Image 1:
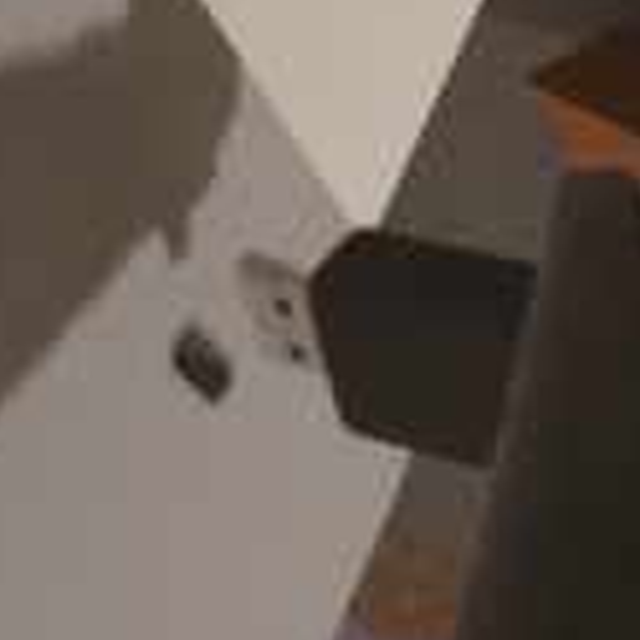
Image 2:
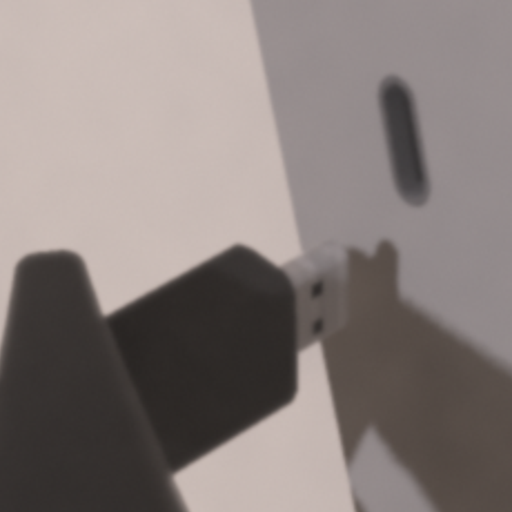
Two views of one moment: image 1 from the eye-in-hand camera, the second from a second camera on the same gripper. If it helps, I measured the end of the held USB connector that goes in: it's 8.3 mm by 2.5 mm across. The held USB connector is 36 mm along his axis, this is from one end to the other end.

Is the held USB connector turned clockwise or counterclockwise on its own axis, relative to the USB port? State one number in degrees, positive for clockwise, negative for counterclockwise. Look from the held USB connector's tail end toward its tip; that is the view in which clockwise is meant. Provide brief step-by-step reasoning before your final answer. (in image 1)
Across its tip, its midline runs from (245, 318) to (269, 294)
Matched to the USB port, that would run from (249, 323) to (266, 288)
So it's rolled about 26° clockwise
=> 26
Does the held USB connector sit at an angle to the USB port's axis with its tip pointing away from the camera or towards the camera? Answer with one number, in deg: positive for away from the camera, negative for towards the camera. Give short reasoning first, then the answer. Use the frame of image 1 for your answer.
Tip at (257, 306)
10 mm back along its center line: (394, 340)
If it were straight, that would be at (402, 349)
The difference has a component of 8.8 px towards the camera
At about 6.67 px/mm, that's 8.8 / 6.67 = 1.3 mm
Its tail end leans asin(1.3 / 10) = 7° that way, so its tip points away from the camera
=> 7
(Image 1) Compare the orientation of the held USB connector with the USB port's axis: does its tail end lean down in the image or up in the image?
up
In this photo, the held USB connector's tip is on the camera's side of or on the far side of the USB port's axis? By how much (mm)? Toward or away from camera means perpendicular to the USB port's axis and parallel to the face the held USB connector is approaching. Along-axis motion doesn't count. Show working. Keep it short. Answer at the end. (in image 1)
Image 1: tip at (257, 306), USB port at (202, 365)
Image 2: tip at (339, 281), USB port at (404, 141)
Let g be the gap along the axis, d the offset away from image 1's camera, and s the offset downward in image 1
s ≈ -4.7 mm
In image 1 it looks 2.0 mm out along the axis: 0.88 g + 0.47 d + 0.01 s = 2.0
In image 2 it looks 8.3 mm across the axis (down is positive): -1.0 d - 0.05 s = 8.3
Solving: g = 6.6 mm, d = -8.1 mm
=> camera's side, 8.1 mm
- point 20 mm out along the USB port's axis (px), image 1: (474, 449)
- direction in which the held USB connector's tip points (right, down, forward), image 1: [-0.90, -0.21, 0.39]
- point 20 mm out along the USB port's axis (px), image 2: (184, 219)
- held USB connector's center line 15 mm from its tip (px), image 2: (184, 370)
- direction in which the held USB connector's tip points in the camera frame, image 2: [0.80, -0.46, 0.39]
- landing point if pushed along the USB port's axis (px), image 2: (406, 254)
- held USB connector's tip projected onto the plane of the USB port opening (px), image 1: (164, 278)
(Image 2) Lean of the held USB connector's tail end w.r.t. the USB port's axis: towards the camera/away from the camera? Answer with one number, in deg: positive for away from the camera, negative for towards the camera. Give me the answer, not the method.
2
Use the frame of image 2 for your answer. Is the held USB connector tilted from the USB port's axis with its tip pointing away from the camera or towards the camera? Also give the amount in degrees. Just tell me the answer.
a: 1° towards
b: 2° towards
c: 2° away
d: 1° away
b
